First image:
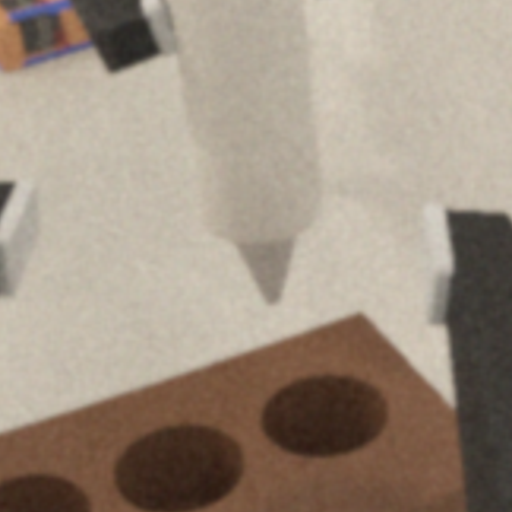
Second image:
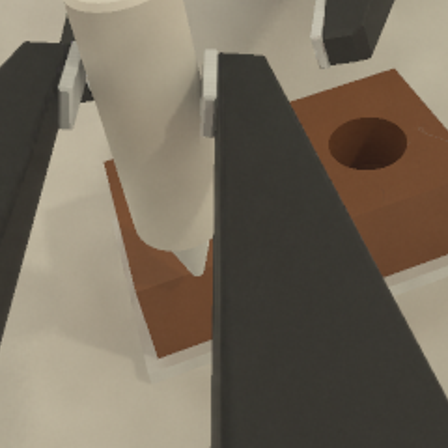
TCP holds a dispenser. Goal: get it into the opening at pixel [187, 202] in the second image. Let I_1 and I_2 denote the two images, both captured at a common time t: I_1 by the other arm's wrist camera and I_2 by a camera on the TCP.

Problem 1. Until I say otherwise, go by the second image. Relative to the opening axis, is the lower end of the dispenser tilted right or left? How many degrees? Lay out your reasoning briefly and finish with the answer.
Lower end at (197, 271)
50 mm back along its center line: (142, 67)
If it were straight, that would be at (142, 67)
The difference has a component of 0.0 px left
At about 6.1 px/mm, that's 0.0 / 6.1 = 0.0 mm
Its upper end leans asin(0.0 / 50) = 0° that way
=> 0°
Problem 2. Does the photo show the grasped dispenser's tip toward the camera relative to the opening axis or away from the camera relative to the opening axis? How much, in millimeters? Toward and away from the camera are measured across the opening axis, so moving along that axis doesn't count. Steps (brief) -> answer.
The second image: lower end at (197, 271), opening at (187, 202)
The first image: lower end at (273, 300), opening at (324, 414)
Let g be the gap along the axis, d the offset away from the second image's camera, and s the offset to the right in the second image
s ≈ -1.7 mm
In the second image it looks -13.1 mm out along the axis: 0.72 g + 0.69 d = -13.1
In the first image it looks 18.0 mm out along the axis: 0.76 g - 0.61 d - 0.21 s = 18.0
Solving: g = 4.3 mm, d = -23.5 mm
=> Toward, 23.5 mm
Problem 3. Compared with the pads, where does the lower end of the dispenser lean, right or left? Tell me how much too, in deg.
Right, 14°
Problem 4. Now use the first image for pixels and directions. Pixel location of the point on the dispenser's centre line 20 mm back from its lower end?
(259, 186)
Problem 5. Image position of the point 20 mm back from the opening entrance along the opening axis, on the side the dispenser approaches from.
(312, 296)
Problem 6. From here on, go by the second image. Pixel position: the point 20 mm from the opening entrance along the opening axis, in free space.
(169, 134)
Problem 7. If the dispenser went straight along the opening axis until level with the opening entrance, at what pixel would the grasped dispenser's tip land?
(201, 286)
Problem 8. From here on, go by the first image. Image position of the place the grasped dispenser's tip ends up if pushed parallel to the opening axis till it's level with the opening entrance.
(276, 324)
